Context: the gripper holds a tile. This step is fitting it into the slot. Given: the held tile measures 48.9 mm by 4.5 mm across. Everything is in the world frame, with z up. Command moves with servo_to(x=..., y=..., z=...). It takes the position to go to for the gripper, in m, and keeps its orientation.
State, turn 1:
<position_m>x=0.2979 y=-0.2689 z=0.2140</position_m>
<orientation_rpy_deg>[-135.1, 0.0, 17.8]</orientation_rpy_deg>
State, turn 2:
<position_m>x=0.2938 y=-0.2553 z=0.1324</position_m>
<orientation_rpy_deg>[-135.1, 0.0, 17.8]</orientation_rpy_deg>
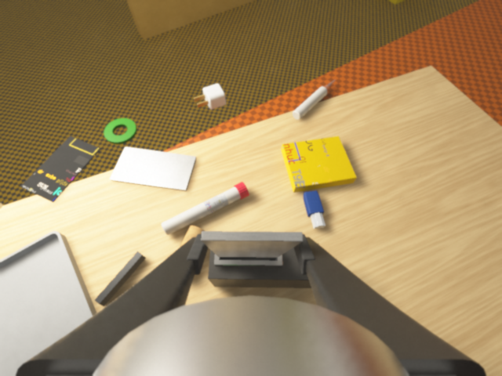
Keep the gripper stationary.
servo_to(x=0.2938, y=-0.2553, z=0.1324)
